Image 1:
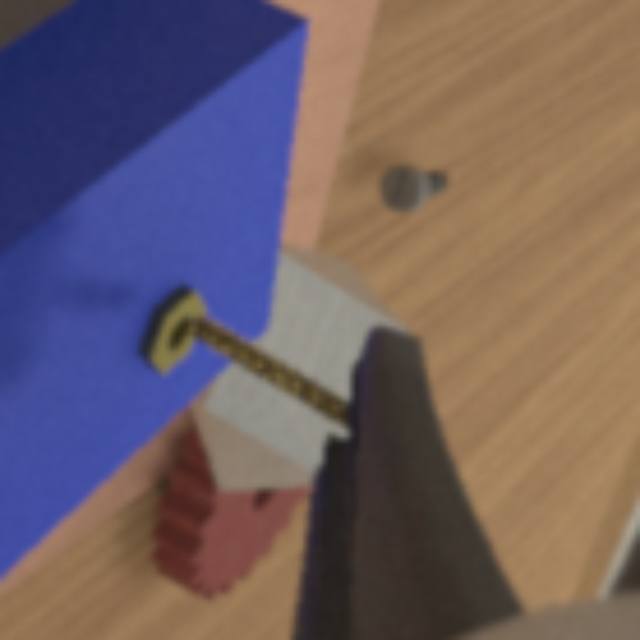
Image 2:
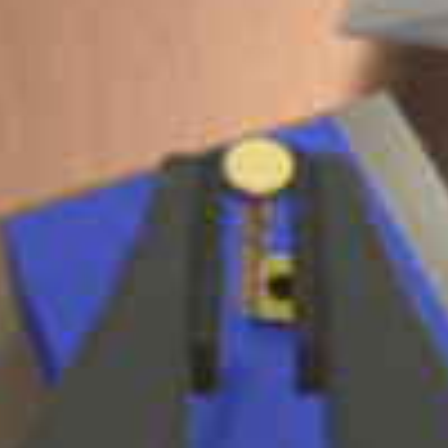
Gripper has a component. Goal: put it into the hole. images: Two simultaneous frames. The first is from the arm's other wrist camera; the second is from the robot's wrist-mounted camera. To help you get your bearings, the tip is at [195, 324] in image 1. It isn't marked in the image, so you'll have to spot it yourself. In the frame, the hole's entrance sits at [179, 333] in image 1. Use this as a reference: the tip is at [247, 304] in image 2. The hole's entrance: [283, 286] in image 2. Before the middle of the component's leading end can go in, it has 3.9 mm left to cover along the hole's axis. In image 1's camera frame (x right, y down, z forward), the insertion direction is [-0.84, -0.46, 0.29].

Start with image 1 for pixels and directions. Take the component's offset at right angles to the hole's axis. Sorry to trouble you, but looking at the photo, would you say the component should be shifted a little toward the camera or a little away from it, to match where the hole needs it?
away
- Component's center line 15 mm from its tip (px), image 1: [310, 392]
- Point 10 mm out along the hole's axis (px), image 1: [253, 373]
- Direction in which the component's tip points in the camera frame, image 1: [-0.82, -0.50, 0.27]
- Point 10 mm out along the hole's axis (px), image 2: [284, 237]
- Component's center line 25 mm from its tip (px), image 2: [258, 169]
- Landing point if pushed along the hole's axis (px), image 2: [247, 322]
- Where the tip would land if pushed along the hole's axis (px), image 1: [166, 308]
